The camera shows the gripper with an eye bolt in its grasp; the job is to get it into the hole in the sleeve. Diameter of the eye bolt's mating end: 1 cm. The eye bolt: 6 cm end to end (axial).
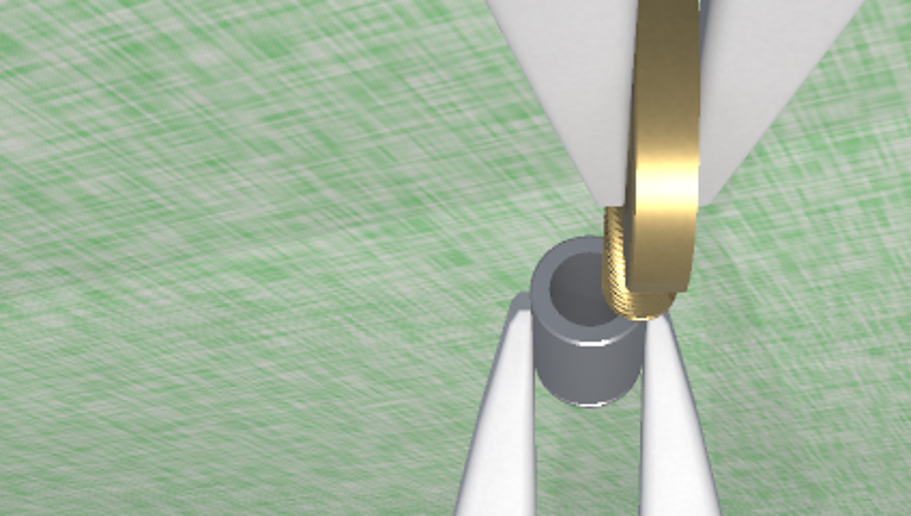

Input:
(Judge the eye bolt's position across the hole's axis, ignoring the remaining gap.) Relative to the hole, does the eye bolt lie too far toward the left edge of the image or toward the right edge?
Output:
It lies too far toward the right edge.
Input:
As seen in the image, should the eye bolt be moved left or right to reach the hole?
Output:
Left
